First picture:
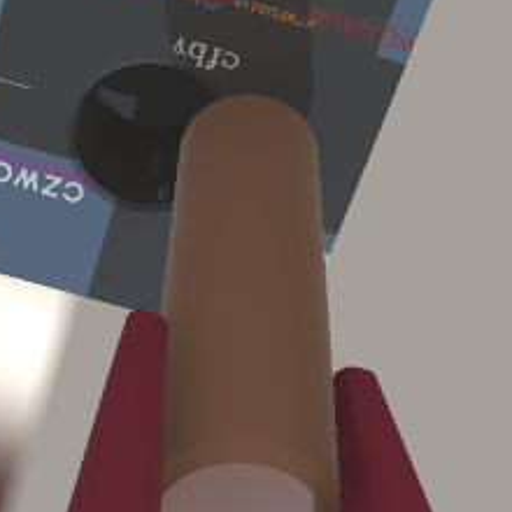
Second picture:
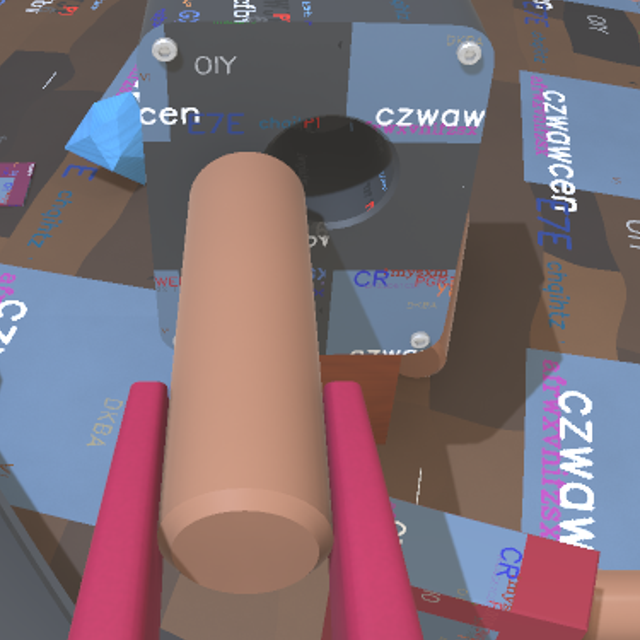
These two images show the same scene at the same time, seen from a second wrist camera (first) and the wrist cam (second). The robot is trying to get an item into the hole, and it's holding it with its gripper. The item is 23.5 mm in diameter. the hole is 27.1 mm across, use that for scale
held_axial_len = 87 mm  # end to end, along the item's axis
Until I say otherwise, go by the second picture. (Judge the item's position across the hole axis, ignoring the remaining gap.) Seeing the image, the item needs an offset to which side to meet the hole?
The right
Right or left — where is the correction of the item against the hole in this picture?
Right
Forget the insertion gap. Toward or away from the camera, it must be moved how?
Toward the camera
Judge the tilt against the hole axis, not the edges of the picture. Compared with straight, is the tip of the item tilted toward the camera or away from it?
The tip is tilted 5.2° away from the camera.
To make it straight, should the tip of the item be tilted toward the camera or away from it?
The tip should be tilted 5.2° toward the camera.
